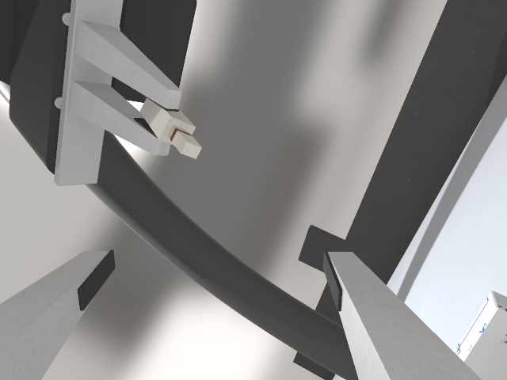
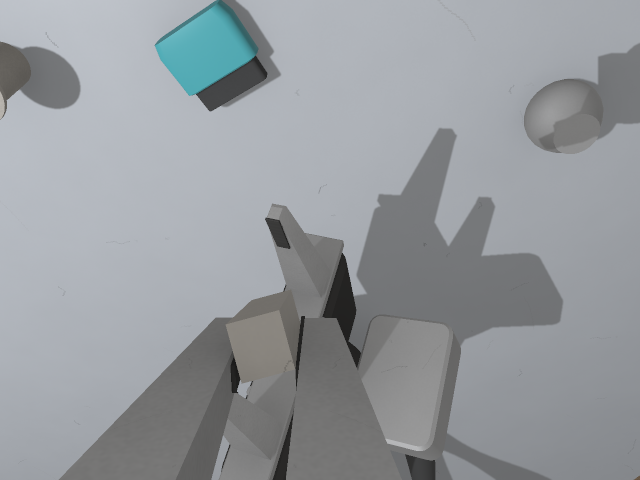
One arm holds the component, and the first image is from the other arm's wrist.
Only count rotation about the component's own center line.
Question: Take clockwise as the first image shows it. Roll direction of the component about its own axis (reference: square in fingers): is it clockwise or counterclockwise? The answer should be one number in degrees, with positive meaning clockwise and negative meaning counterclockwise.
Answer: 15.3
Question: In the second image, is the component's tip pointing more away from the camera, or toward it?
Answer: away
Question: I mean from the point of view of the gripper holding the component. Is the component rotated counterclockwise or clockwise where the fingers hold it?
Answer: counterclockwise
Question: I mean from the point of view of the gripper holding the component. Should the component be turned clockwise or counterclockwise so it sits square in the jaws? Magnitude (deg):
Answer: 15.3° clockwise
